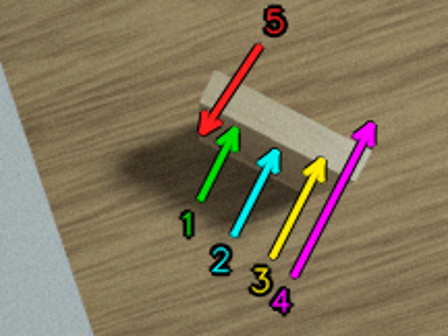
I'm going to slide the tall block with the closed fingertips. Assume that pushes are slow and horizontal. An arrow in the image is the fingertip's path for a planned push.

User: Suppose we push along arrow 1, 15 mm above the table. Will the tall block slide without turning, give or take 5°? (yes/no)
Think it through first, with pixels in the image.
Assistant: The push goes from (200, 198) to (234, 130).
In the image, it goes mostly up.
The center of mass is at (271, 144). Projected to the push's height, it's at (263, 154).
The push's line passes left of the center of mass.
Pushing up, left of the center of mass, turns it clockwise.
Answer: no
